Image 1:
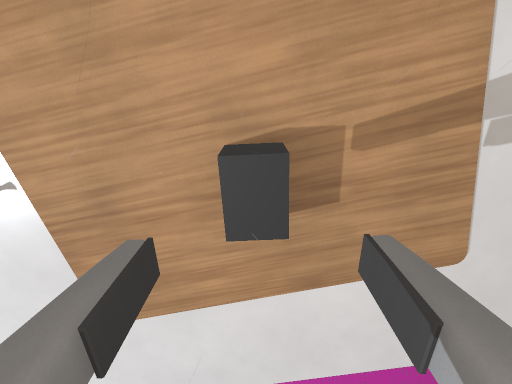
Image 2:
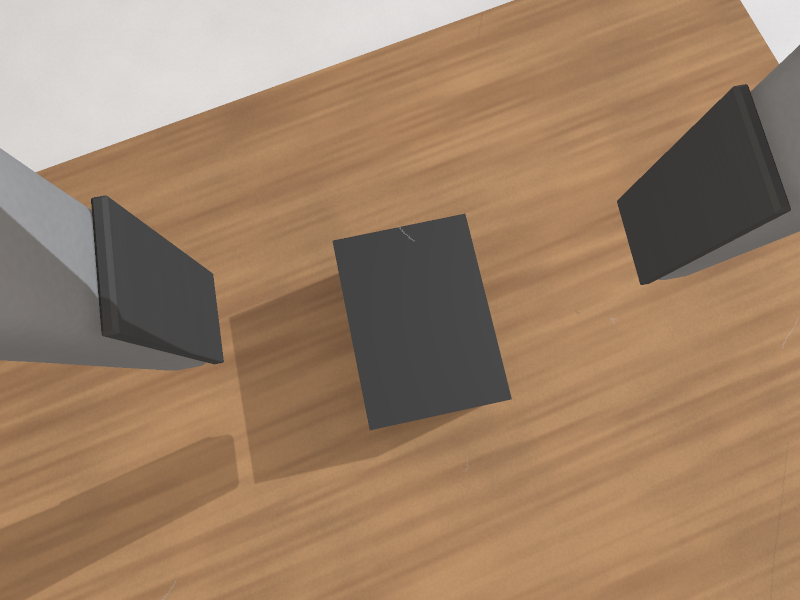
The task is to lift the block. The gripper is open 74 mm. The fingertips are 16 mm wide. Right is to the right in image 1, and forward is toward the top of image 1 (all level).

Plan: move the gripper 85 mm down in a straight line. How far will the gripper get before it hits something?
All the way
